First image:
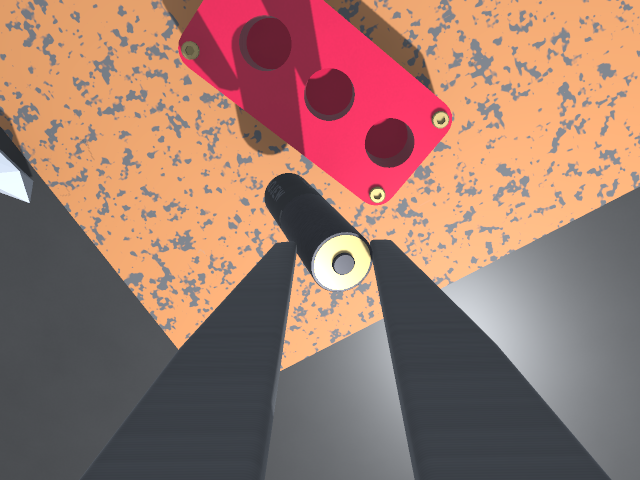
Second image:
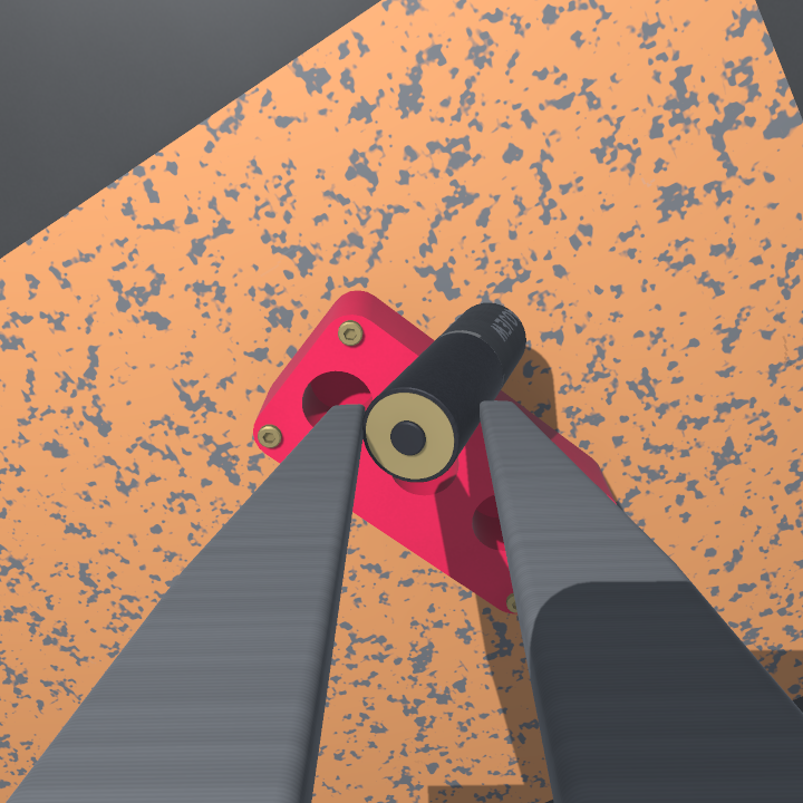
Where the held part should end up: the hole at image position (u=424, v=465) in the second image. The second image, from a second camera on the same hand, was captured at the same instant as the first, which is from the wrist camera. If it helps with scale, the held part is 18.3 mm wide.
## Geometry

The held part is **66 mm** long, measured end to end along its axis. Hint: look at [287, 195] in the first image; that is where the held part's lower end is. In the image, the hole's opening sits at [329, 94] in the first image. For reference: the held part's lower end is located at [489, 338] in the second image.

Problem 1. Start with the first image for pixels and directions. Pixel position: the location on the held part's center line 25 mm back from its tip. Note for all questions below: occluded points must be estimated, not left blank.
[304, 216]

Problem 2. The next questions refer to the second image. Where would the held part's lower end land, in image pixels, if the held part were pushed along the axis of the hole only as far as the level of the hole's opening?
[488, 333]

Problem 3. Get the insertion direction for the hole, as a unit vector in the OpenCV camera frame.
[0.01, -0.39, 0.92]

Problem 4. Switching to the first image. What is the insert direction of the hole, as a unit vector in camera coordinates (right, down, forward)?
[0.02, -0.35, 0.94]

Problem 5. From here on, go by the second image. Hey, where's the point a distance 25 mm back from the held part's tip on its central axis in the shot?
[465, 368]

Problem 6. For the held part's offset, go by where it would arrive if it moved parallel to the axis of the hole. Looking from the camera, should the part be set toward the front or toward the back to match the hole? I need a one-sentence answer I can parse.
It should be set toward the back.

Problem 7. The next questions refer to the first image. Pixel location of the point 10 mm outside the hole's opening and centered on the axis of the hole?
[329, 97]

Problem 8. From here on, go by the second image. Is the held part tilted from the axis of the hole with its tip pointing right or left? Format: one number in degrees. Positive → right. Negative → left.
17

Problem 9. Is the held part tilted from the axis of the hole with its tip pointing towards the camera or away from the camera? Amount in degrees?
4 degrees away

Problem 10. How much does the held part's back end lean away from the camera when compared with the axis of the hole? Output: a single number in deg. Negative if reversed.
-4

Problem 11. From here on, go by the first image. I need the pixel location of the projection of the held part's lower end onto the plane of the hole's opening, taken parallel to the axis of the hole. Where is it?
[288, 193]

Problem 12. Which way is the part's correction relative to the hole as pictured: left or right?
Right

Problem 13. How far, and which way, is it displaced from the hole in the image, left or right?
15.9 mm left

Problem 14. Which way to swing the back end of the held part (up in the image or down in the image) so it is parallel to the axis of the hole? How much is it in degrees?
2 degrees up
